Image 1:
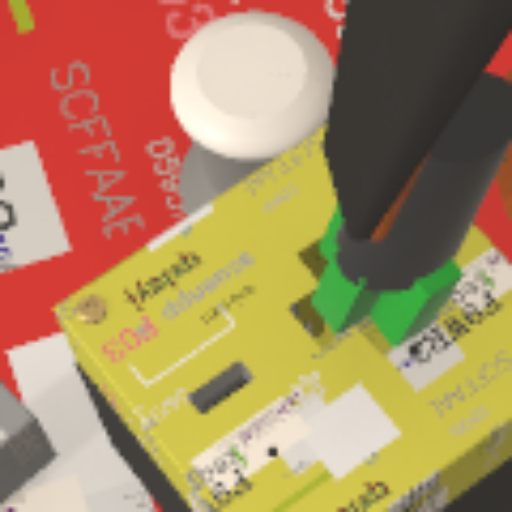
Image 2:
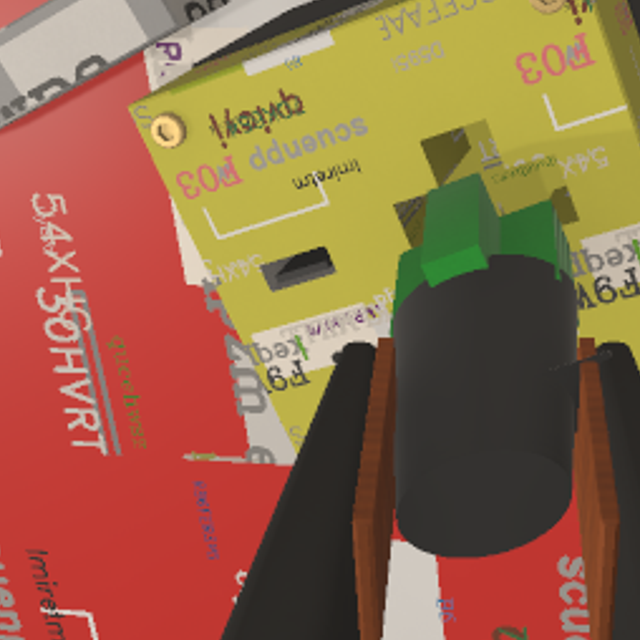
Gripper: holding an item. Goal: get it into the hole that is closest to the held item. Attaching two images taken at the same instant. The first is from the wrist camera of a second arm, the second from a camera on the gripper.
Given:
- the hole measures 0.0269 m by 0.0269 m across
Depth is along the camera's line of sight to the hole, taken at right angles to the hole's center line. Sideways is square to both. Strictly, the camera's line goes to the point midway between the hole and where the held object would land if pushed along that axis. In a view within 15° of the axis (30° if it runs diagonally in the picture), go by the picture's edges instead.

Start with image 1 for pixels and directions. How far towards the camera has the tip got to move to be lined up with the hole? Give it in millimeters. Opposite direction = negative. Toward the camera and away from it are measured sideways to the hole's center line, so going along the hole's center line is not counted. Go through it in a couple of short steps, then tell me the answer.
Image 1: tip at (372, 289), hole at (361, 289)
Image 2: tip at (484, 247), hole at (484, 212)
Let g be the gap along the axis, d the offset away from image 1's camera, and s the offset to the right in image 1
s ≈ 2.0 mm
In image 1 it looks -0.1 mm out along the axis: 0.45 g + 0.9 d - 0.01 s = -0.1
In image 2 it looks 4.4 mm out along the axis: 0.4 g - 0.89 d - 0.23 s = 4.4
Solving: g = 5.7 mm, d = -2.9 mm
Answer: -2.9

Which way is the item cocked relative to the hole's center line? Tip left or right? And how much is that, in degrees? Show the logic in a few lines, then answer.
Tip at (372, 289)
50 mm back along its center line: (445, 155)
If it were straight, that would be at (372, 144)
The difference has a component of 73.8 px right
At about 6.43 px/mm, that's 73.8 / 6.43 = 11.5 mm
Its back end leans asin(11.5 / 50) = 13° that way, so its tip points left
Answer: 13 degrees left

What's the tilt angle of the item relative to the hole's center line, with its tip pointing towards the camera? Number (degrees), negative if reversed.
-1

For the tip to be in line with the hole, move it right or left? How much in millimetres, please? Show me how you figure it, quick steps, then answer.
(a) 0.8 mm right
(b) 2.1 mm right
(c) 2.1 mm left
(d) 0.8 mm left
Tip at (372, 289), hole at (361, 289)
Gap along the axis ≈ 5.6 mm
Pushed straight in, it lands at (372, 302)
Its miss has a component of 10.8 px right
Scale that way ≈ 5.26 px/mm
Offset = 10.8 / 5.26 = 2.1 mm
Answer: c

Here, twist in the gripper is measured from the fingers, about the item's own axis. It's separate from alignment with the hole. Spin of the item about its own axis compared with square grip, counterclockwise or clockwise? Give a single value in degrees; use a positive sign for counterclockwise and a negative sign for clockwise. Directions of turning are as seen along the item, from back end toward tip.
22
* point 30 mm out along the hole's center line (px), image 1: (360, 210)
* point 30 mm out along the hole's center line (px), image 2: (435, 290)
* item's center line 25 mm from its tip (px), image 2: (484, 332)
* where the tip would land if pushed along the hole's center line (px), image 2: (492, 233)
